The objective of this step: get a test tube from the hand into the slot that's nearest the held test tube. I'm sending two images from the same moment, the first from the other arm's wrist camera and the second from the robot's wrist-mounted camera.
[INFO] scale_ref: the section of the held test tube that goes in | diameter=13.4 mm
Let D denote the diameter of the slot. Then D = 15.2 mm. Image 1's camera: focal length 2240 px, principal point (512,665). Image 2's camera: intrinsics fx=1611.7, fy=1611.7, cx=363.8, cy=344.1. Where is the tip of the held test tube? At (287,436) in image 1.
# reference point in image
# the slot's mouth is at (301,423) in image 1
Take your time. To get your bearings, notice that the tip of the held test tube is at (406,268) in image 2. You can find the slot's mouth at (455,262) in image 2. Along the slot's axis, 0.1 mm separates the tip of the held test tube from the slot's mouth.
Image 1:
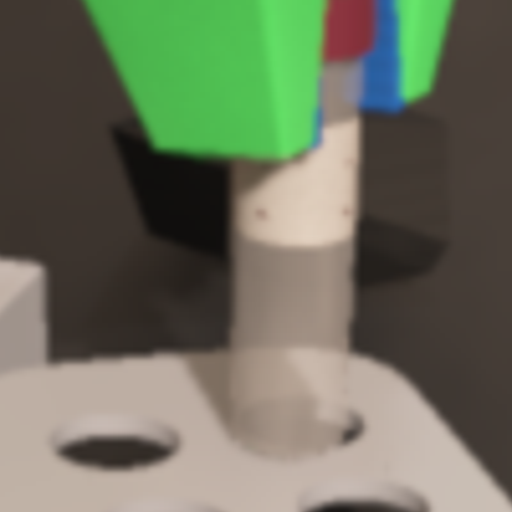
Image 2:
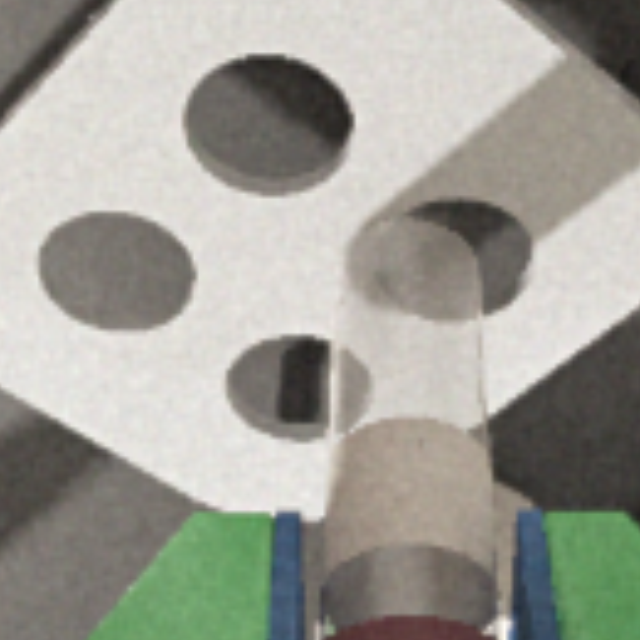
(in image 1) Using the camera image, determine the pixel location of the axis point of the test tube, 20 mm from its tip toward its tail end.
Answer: (292,277)
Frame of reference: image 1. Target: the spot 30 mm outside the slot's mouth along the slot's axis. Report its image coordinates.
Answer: (310,181)
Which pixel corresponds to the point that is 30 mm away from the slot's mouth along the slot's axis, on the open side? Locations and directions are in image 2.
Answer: (465,501)
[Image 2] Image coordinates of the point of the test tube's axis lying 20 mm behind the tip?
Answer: (408,419)
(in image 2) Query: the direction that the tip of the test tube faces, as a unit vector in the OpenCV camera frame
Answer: [0.01, -0.68, 0.74]
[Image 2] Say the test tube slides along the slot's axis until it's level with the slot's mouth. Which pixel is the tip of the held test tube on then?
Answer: (406,267)
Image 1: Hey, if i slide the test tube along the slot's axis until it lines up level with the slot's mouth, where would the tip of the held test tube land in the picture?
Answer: (287,438)
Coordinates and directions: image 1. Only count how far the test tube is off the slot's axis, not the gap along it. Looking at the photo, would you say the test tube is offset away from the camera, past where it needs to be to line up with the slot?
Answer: No
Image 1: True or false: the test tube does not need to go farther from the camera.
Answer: False
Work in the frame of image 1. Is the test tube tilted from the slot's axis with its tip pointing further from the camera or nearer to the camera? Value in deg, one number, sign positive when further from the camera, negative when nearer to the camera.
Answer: 0
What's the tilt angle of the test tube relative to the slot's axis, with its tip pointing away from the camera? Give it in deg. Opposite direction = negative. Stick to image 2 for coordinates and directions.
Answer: 0
